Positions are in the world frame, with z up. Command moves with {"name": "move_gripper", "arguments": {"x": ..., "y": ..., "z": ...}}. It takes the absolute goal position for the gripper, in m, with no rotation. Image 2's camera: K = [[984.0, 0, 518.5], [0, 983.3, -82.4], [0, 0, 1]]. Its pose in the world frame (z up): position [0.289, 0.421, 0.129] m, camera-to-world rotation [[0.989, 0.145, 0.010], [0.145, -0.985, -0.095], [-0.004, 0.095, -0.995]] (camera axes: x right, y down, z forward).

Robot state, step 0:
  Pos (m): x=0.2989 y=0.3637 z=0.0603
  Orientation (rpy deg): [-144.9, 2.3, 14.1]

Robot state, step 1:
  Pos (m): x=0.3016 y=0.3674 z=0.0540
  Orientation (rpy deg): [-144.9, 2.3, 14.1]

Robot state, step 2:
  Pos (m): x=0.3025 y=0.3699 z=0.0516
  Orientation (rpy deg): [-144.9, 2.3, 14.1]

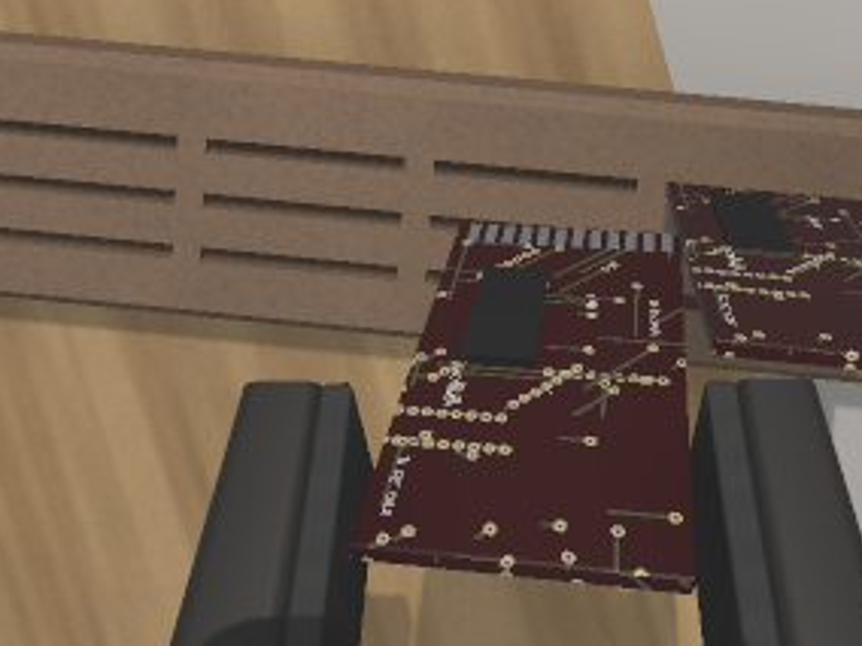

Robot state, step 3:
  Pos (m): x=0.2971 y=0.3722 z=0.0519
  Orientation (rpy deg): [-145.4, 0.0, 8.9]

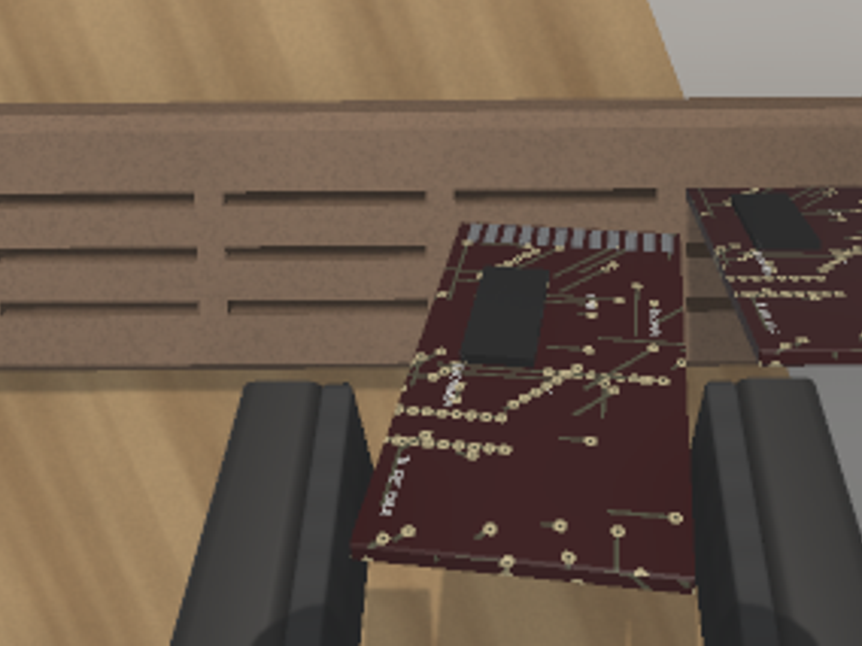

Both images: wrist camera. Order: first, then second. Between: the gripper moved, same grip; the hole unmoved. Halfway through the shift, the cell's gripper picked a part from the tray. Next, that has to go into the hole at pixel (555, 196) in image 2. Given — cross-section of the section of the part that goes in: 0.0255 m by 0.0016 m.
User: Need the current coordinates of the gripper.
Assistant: x=0.2971 y=0.3722 z=0.0519
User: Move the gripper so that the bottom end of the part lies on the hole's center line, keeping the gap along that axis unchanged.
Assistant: {"name": "move_gripper", "arguments": {"x": 0.2959, "y": 0.3722, "z": 0.0519}}
